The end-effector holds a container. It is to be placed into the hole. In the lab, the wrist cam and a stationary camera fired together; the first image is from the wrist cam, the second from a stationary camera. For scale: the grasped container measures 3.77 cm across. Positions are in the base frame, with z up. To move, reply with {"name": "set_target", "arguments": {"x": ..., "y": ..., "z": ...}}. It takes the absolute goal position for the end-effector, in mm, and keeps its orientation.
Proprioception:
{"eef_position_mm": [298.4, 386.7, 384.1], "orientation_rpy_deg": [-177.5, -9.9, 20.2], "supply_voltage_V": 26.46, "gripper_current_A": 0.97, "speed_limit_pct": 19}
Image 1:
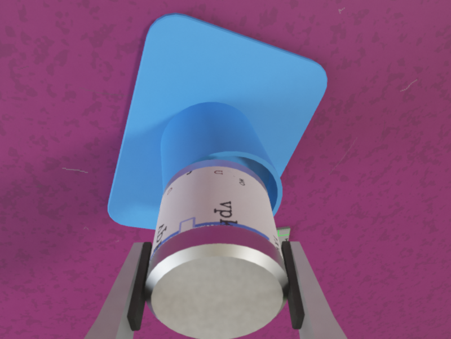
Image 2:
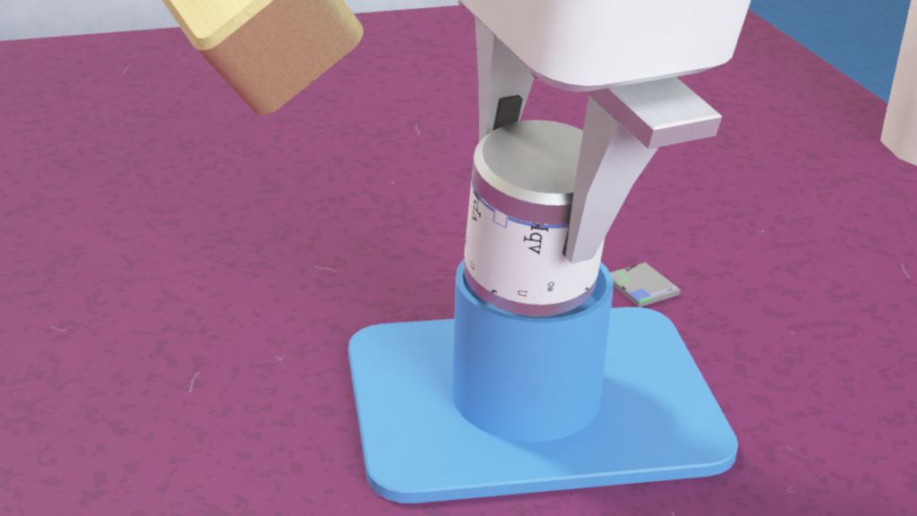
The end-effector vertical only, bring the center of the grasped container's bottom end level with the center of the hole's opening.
{"name": "set_target", "arguments": {"x": 298.4, "y": 386.7, "z": 379.8}}

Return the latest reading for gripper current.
0.97 A
